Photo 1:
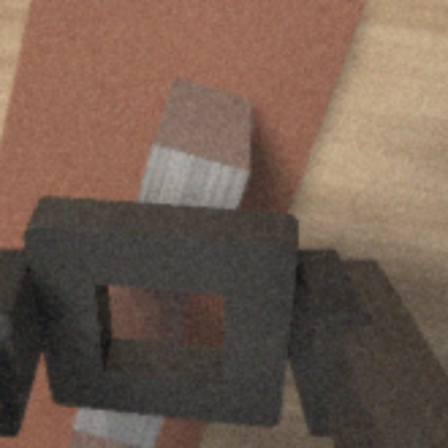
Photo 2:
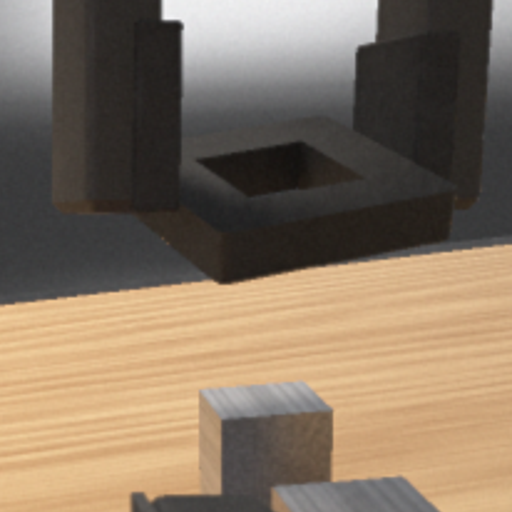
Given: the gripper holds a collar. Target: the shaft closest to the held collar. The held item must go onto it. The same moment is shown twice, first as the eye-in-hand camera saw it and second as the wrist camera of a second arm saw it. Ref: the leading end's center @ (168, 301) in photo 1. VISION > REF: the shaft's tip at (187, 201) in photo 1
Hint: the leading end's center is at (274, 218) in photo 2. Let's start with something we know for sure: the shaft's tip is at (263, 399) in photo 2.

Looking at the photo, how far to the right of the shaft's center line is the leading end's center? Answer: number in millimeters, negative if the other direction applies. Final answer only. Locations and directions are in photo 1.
0.0
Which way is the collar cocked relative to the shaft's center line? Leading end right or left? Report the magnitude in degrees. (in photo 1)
1° right
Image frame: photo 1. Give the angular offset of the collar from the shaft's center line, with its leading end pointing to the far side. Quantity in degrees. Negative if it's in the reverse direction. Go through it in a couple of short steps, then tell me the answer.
If it were straight, the collar would be seen about 31° from end-on
It's seen about 44° from end-on
Its tail end leans 44 - 31 = 13° to the far side, so its leading end points to the near side
Answer: -13
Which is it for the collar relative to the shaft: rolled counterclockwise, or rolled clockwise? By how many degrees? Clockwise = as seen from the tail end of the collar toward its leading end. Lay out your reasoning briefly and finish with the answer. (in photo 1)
Across its leading end, its midline runs from (50, 290) to (291, 311)
Matched to the shaft, that would run from (50, 267) to (284, 334)
So it's rolled about 15° counterclockwise
Answer: 15° counterclockwise
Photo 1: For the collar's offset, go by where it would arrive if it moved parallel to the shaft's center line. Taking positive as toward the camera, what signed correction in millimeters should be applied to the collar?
+4.0 mm
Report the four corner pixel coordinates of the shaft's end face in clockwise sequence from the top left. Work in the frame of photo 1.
(152, 143), (249, 172), (220, 256), (128, 229)
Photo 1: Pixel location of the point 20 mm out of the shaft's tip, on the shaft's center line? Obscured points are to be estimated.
(178, 248)
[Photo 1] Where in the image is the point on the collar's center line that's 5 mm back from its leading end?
(163, 322)
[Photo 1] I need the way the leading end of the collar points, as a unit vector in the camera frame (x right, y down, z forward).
[0.15, -0.67, 0.73]
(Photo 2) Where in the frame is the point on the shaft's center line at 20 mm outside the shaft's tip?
(265, 283)
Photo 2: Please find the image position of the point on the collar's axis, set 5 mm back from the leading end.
(276, 188)
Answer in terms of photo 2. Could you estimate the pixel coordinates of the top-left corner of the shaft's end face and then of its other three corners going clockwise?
(198, 389), (303, 380), (333, 410), (221, 419)
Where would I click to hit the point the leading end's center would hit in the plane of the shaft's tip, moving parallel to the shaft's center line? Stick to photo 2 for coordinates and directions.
(271, 405)
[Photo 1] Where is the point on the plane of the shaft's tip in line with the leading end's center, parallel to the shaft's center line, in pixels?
(183, 219)
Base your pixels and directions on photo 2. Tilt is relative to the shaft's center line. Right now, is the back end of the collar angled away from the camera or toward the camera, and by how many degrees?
Toward the camera, 12 degrees
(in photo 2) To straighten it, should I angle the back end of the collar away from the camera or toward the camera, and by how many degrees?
Away from the camera, 12 degrees
